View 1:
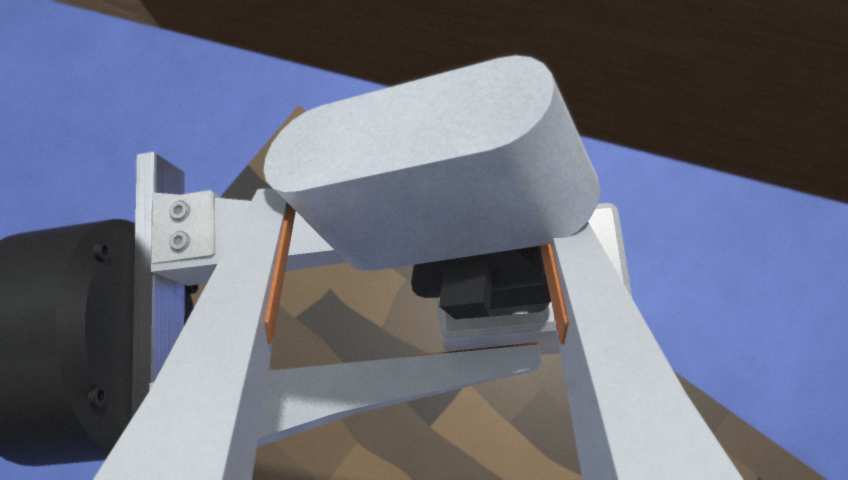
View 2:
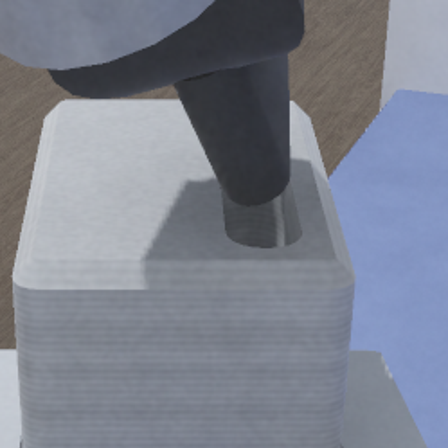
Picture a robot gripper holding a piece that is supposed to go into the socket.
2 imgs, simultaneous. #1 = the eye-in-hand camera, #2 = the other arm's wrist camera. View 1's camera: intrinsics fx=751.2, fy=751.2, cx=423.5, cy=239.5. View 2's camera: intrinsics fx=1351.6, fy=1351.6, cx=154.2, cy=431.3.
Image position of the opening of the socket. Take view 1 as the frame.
(502, 301)

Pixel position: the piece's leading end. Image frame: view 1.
(517, 294)

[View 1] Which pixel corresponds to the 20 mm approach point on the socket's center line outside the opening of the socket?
(507, 281)

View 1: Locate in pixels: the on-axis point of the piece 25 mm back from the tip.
(468, 227)

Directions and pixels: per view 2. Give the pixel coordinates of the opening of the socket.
(258, 198)

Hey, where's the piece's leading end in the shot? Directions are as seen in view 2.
(258, 124)

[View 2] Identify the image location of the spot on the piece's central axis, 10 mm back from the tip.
(220, 32)

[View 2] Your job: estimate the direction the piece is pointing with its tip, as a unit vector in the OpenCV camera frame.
[0.36, 0.54, 0.76]

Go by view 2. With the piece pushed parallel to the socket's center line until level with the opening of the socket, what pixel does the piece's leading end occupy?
(256, 186)

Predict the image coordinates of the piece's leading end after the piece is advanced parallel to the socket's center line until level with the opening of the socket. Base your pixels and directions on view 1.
(515, 299)

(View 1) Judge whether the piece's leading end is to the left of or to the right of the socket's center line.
right

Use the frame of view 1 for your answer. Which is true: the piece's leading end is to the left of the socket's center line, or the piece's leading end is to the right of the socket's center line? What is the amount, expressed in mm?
right, 3 mm

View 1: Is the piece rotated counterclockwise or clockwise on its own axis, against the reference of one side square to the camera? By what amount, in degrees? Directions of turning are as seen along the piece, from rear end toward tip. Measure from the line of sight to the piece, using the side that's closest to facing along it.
clockwise, 33°

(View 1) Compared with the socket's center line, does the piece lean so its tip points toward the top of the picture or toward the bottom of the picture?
down

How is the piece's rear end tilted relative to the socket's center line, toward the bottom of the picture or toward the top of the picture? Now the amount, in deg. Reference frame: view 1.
up, 19°

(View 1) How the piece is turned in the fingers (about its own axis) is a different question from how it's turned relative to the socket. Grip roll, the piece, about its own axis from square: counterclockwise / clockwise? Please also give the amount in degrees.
clockwise, 8°

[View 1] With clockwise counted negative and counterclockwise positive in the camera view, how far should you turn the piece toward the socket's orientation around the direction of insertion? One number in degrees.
+7°

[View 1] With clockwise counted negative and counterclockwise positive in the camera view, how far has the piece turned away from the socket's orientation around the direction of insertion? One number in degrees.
-7°

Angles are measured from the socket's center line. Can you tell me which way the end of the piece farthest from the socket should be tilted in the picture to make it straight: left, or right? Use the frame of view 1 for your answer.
Right
